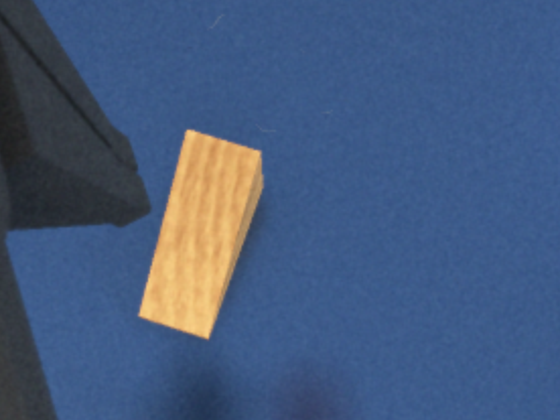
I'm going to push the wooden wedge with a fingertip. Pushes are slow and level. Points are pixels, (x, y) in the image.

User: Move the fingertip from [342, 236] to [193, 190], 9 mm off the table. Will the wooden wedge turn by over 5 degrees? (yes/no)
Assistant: yes
